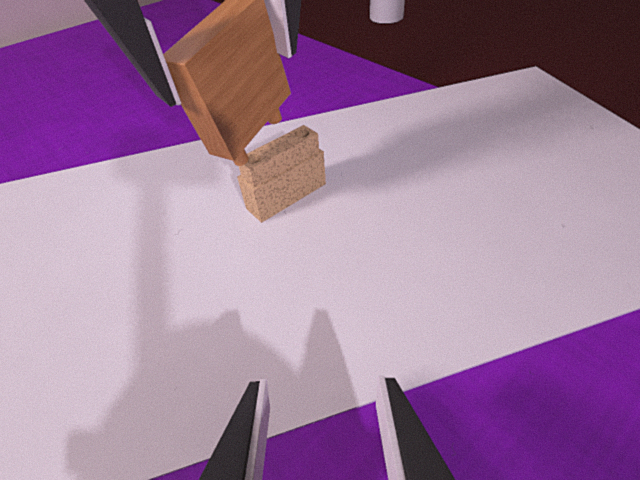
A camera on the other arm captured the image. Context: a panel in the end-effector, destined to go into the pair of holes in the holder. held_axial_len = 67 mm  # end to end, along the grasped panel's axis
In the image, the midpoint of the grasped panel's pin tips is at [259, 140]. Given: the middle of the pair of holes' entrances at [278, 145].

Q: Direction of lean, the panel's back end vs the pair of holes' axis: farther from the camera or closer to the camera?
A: closer

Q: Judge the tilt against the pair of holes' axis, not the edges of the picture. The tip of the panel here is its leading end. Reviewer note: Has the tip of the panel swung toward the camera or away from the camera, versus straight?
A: The tip has swung 4.9° away from the camera.

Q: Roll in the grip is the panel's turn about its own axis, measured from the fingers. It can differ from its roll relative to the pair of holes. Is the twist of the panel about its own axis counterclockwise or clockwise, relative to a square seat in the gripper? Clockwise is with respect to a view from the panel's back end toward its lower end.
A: counterclockwise

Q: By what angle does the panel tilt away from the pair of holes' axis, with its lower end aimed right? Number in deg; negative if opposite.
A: 8.8

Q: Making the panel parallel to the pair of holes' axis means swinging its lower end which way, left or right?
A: left

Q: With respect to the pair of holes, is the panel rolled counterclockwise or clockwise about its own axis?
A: counterclockwise

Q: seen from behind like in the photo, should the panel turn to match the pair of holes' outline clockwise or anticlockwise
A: clockwise

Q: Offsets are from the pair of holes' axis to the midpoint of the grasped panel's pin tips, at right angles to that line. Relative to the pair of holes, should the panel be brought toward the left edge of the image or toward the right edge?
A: It should be brought toward the right edge.

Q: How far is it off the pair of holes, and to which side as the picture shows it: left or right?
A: 10.7 mm to the left
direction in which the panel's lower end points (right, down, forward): [0.19, 0.57, 0.80]
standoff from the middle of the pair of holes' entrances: 5.9 mm
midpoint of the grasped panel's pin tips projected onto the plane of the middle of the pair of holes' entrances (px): [260, 148]
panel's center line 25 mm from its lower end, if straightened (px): [250, 100]
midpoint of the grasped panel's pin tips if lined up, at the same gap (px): [277, 137]
